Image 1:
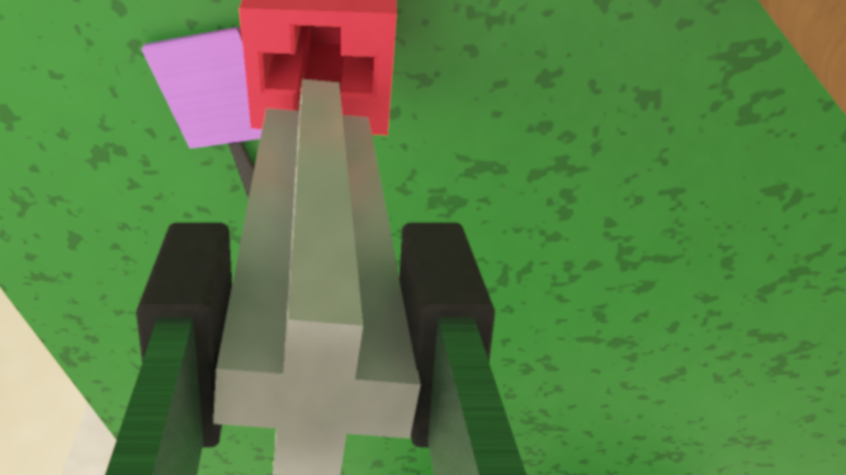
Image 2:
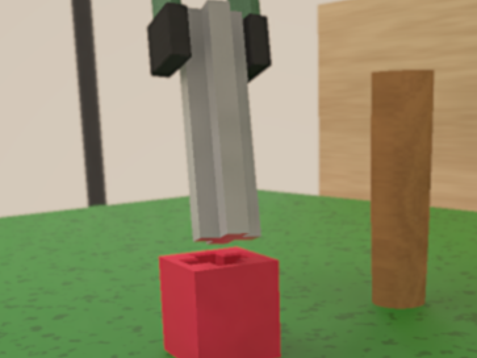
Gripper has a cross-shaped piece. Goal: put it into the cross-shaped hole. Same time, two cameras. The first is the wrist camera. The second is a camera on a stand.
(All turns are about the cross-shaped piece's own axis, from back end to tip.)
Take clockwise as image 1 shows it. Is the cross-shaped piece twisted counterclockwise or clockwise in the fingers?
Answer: Clockwise
